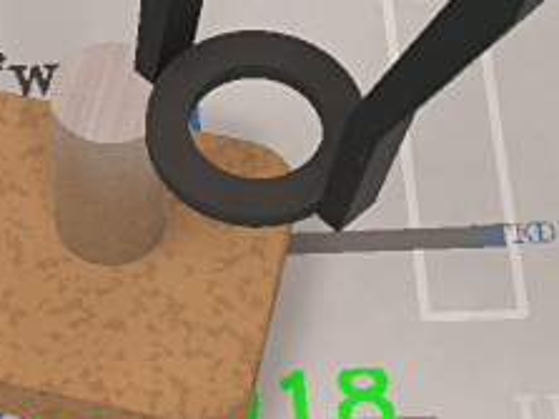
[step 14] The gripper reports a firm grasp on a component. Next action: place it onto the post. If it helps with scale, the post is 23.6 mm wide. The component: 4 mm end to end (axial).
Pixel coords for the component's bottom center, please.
[255, 134]
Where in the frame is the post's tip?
[110, 92]
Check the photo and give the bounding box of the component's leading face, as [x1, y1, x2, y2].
[146, 44, 365, 228]
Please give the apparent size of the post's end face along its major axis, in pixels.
122 px
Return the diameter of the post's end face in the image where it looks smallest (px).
101 px
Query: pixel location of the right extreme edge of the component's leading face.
[365, 139]
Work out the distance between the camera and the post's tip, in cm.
45.9 cm
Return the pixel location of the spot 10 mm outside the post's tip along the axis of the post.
[110, 62]
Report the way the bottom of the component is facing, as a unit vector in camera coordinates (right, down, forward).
[0.02, 0.50, 0.87]
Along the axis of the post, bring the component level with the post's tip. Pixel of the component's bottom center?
[248, 203]
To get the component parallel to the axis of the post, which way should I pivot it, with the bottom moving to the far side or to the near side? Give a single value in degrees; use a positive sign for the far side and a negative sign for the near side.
0
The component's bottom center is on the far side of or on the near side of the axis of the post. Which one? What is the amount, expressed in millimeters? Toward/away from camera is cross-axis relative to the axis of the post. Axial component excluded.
Near side, 23.7 mm
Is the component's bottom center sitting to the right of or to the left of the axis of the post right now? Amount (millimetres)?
Right, 27.1 mm
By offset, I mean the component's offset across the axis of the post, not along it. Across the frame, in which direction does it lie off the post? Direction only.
right
